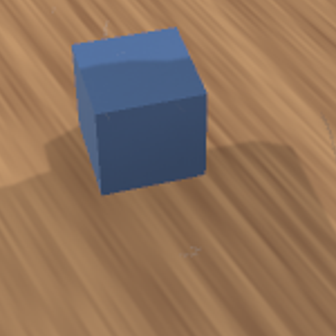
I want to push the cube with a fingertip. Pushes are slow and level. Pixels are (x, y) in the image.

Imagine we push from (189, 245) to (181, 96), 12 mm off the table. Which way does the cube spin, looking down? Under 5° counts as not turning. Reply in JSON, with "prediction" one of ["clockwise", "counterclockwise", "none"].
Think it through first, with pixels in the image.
In the image, it goes mostly up.
The center of mass is at (139, 110).
The push's line passes right of the center of mass.
Pushing up, right of the center of mass, turns it counterclockwise.
Answer: {"prediction": "counterclockwise"}
